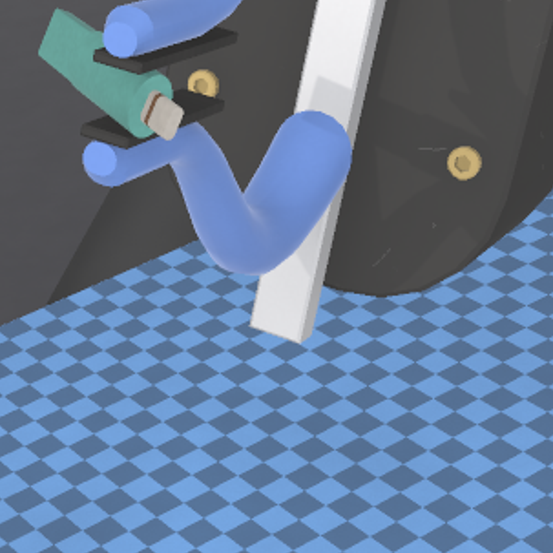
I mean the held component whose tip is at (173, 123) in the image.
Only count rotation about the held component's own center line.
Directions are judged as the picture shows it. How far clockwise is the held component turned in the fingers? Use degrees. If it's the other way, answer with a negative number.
+14
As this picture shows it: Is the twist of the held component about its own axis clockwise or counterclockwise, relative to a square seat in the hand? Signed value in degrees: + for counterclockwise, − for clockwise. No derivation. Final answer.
-14
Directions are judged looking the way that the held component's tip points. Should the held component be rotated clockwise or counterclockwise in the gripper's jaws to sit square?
clockwise
